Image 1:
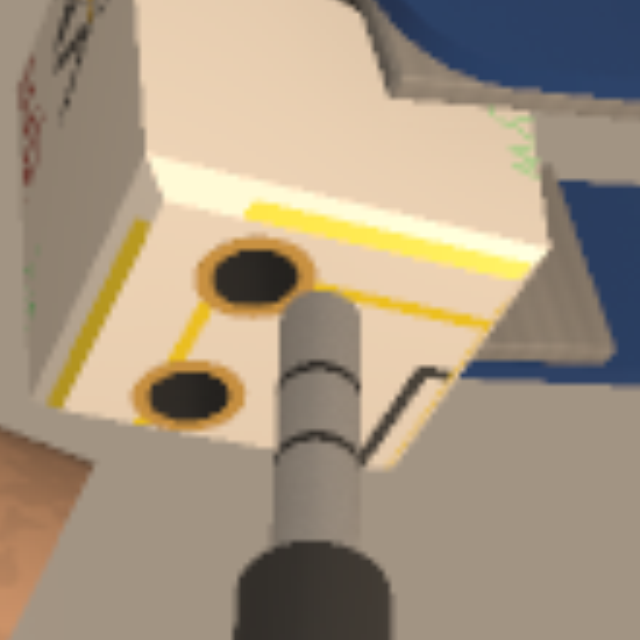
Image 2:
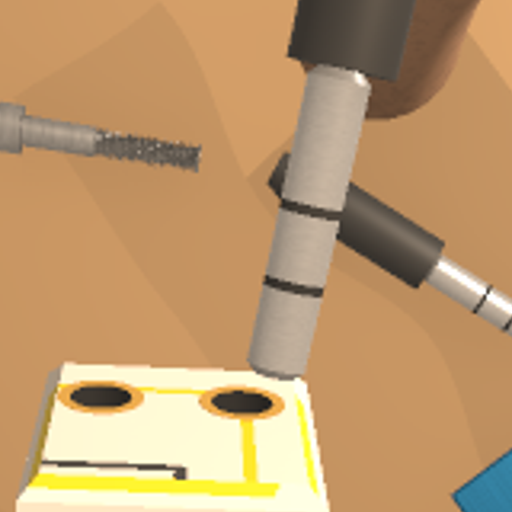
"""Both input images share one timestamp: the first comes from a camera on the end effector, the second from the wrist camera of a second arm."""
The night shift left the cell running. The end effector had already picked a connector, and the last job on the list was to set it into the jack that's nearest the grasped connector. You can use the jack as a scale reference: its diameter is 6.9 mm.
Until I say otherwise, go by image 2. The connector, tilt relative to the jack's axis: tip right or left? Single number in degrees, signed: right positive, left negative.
-8
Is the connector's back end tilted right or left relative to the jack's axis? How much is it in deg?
8° right
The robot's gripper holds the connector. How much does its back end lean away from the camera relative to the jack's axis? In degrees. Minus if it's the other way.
10
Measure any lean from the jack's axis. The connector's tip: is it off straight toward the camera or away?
Toward, by 10°.
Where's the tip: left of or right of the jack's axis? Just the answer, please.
Right
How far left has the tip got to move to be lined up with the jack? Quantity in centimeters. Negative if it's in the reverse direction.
0.32
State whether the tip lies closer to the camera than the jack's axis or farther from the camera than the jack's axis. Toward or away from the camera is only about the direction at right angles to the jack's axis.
Closer
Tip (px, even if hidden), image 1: (321, 315)
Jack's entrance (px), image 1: (255, 278)
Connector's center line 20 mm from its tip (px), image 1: (316, 497)
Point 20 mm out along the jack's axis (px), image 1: (274, 492)
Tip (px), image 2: (273, 375)
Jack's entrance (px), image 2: (242, 402)
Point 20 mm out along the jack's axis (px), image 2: (254, 217)
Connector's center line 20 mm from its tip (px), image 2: (317, 177)
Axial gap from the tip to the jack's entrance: 0.49 cm
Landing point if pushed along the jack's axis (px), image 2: (270, 418)
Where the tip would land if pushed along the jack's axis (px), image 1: (316, 264)
